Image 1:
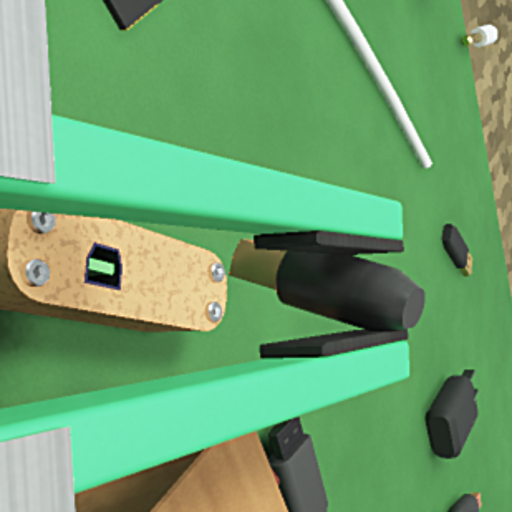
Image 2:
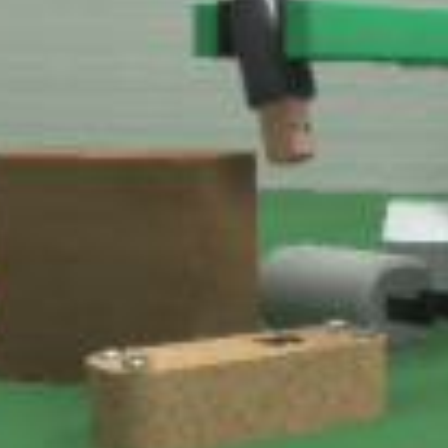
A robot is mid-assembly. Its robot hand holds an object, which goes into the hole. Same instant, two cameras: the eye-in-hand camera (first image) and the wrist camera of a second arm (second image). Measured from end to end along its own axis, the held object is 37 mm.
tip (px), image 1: (244, 257)
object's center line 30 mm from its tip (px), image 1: (380, 298)
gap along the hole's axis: 36.0 mm
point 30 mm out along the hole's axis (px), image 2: (281, 191)
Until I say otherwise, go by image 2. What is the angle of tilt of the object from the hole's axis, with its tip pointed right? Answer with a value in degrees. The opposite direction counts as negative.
11
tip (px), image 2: (294, 160)
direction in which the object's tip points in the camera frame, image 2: [0.21, 0.97, -0.09]
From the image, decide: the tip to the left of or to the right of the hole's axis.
right
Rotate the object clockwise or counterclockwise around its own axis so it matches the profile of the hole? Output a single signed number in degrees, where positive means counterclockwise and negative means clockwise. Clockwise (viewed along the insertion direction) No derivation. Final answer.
-11
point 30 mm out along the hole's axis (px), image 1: (229, 259)
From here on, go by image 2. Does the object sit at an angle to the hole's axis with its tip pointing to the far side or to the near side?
near side
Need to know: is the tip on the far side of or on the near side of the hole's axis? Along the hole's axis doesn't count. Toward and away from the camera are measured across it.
far side
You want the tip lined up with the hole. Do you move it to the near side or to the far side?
near side
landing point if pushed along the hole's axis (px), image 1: (90, 266)
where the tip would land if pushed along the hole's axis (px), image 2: (294, 338)
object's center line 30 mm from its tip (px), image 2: (264, 15)
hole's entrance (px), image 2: (281, 341)
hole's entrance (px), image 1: (104, 266)
